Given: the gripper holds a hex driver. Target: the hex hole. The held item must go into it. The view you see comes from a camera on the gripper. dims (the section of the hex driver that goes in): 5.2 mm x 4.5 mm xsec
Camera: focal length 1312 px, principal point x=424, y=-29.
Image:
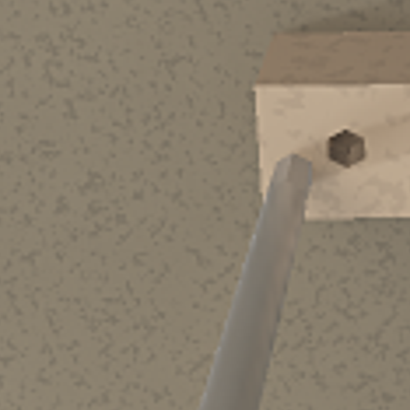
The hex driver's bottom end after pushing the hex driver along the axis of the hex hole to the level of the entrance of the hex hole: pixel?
x=294, y=169
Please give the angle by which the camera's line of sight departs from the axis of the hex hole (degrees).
26
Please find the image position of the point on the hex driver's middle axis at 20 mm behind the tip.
x=275, y=239
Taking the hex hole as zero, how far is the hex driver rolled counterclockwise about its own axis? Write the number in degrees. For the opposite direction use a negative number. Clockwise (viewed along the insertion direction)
0
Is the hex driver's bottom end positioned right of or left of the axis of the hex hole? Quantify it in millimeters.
6.0 mm left
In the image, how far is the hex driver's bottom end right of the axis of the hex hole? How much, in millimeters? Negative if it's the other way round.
-6.0
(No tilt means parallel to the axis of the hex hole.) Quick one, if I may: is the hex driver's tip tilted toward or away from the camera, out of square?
Away
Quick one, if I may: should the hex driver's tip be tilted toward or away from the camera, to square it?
Toward
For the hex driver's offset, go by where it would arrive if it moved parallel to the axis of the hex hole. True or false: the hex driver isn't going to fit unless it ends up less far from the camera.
True
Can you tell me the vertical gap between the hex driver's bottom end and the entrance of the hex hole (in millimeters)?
0.3
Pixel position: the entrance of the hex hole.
x=346, y=148
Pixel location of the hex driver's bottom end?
x=294, y=170
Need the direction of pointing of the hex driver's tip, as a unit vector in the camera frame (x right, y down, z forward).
[0.01, -0.25, 0.97]
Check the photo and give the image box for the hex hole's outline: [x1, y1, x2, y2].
[327, 130, 365, 167]
